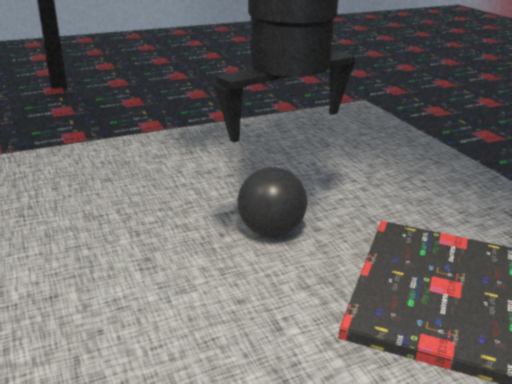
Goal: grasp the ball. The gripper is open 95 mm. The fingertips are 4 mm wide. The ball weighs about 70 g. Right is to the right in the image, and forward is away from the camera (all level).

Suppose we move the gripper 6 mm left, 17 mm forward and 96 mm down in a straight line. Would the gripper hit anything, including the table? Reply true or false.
true
